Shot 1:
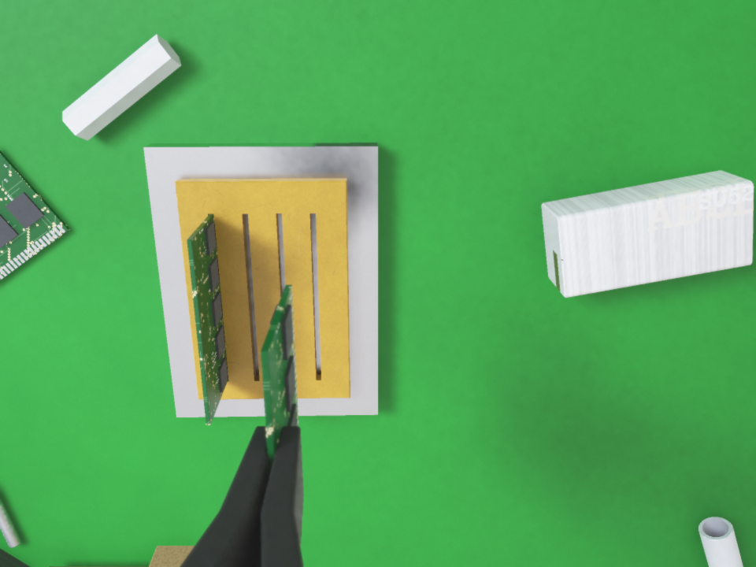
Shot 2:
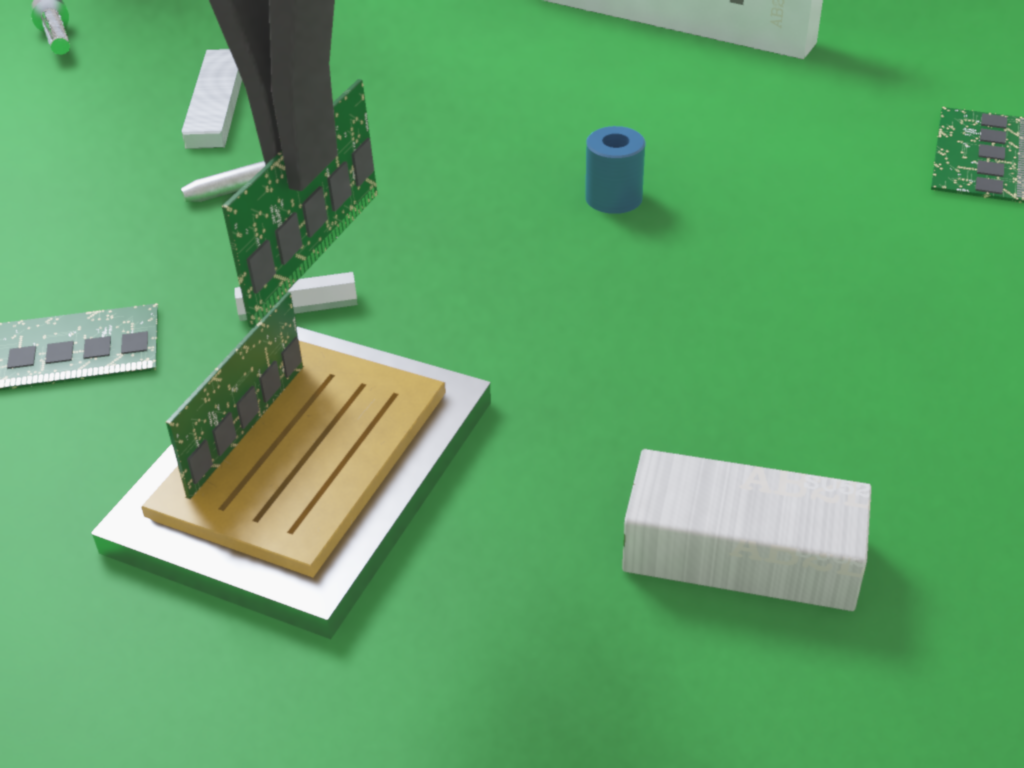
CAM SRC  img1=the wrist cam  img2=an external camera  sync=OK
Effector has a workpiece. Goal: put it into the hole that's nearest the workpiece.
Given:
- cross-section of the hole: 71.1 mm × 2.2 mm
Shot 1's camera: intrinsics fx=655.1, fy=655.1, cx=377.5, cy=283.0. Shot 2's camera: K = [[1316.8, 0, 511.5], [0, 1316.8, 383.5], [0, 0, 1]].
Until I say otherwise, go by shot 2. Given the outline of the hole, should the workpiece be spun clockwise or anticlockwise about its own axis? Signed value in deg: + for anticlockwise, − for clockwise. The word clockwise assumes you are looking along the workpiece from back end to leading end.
0
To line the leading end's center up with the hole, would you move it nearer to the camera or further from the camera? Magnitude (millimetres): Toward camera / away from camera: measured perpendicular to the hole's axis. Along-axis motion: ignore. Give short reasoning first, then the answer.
Shot 2: leading end at (317, 257), hole at (345, 459)
Shot 1: leading end at (294, 402), hole at (315, 300)
Let g be the gap along the axis, d the offset away from shot 2's camera, and s the offset to the right in shot 2
s ≈ 0.5 mm
In shot 2 it looks 59.3 mm out along the axis: 0.71 g + 0.7 d = 59.3
In shot 1 it looks 29.0 mm out along the axis: 0.37 g - 0.64 d - 0.67 s = 29.0
Solving: g = 82.0 mm, d = 1.6 mm
Answer: 1.6 mm nearer
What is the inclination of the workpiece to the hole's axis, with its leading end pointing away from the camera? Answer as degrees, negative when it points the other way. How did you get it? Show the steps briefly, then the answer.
Leading end at (317, 257)
20 mm back along its center line: (307, 199)
If it were straight, that would be at (308, 199)
The difference has a component of 0.6 px further from the camera
At about 1.97 px/mm, that's 0.6 / 1.97 = 0.3 mm
Its back end leans asin(0.3 / 20) = 1° that way, so its leading end points nearer to the camera
Answer: -1
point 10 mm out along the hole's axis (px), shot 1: (314, 310)
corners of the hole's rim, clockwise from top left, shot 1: (309, 215), (315, 215), (321, 378), (315, 378)
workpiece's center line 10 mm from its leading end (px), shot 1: (290, 422)
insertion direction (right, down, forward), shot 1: [-0.03, -0.34, 0.94]
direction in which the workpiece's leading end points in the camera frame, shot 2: [0.04, 0.75, 0.66]
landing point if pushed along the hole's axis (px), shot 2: (346, 455)
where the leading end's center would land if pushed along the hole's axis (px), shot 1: (314, 296)
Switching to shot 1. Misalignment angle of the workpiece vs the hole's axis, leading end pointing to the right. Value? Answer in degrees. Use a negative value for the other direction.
1
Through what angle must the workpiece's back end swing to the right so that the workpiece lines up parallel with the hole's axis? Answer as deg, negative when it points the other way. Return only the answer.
1
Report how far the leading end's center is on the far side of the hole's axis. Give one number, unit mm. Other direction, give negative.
-1.6
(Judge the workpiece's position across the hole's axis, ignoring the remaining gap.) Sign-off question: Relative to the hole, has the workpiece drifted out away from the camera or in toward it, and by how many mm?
In toward the camera, 1.6 mm
